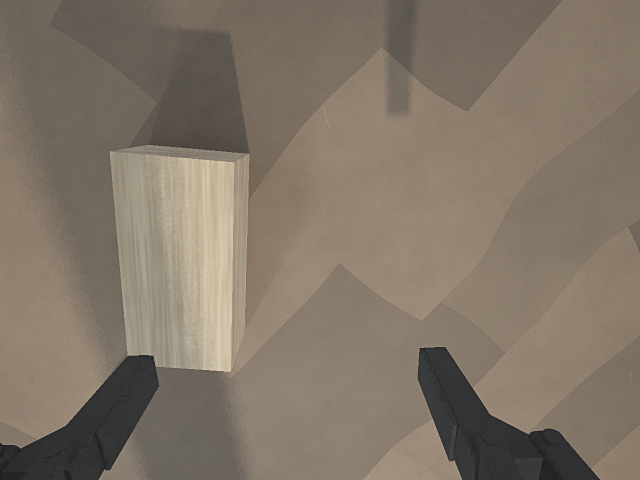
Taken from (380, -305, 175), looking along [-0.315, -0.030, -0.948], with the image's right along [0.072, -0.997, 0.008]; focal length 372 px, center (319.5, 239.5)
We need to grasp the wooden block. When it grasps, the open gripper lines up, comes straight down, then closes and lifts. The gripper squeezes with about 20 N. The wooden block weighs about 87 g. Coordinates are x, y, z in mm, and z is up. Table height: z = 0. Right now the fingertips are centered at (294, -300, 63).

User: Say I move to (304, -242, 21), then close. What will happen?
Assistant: It's held firmly, and lifts cleanly.

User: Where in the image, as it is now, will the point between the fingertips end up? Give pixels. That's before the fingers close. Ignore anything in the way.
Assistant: (167, 281)

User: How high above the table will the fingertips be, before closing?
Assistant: 21 mm
